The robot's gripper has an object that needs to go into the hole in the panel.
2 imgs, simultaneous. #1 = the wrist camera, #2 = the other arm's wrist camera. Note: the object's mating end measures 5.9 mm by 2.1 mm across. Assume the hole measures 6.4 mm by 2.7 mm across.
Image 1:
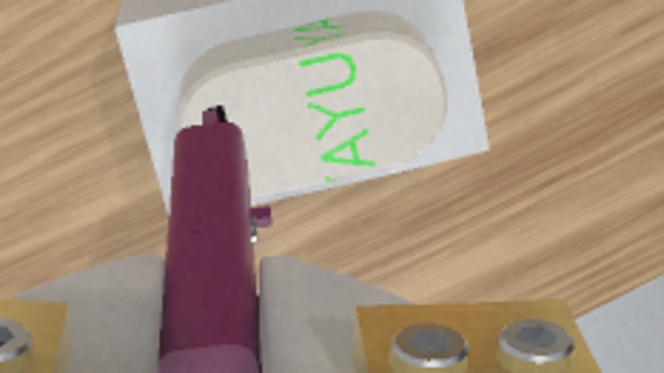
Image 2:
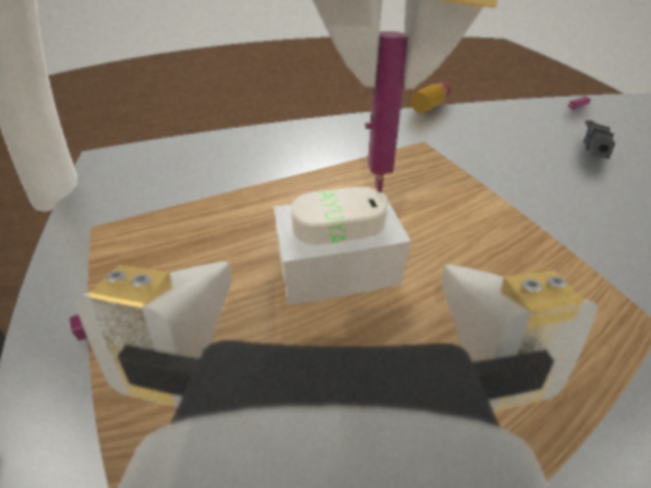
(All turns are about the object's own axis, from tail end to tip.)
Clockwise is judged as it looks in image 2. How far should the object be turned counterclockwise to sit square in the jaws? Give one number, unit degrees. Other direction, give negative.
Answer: -9
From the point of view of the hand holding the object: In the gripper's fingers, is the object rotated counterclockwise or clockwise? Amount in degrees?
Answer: counterclockwise, 9°
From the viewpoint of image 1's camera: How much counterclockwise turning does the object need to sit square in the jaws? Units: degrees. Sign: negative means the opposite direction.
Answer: -9
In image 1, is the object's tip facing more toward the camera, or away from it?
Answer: away
